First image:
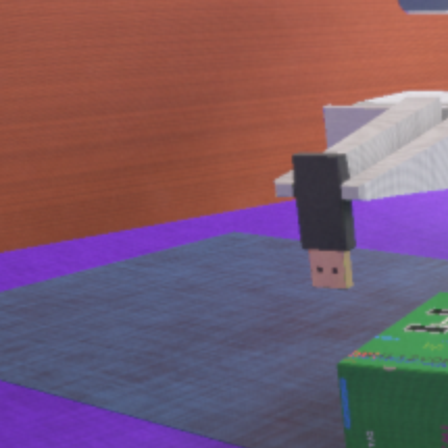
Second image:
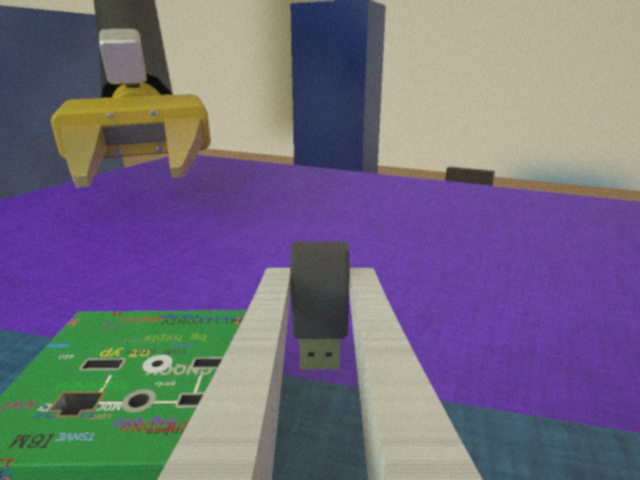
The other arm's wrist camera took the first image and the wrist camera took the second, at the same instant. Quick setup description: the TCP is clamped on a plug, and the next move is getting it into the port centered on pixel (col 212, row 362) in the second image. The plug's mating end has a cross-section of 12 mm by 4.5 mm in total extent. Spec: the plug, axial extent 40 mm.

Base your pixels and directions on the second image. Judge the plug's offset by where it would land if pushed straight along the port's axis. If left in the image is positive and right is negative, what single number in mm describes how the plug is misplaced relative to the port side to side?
-34.3 mm
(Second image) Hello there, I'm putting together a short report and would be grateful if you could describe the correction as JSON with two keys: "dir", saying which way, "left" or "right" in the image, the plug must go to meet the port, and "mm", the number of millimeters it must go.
{"dir": "left", "mm": 34.3}
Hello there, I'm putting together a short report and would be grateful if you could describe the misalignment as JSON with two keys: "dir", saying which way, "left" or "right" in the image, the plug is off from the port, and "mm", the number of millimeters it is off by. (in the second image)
{"dir": "right", "mm": 34.3}
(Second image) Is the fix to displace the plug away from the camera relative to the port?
Yes
